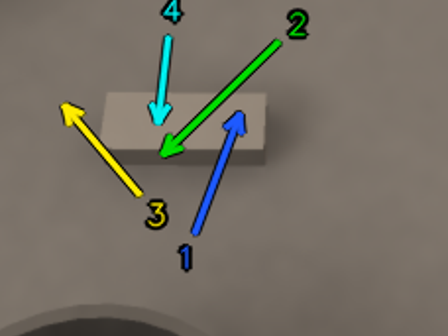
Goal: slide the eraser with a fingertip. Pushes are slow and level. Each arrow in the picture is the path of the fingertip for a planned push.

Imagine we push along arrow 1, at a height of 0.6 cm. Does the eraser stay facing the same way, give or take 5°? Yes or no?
No
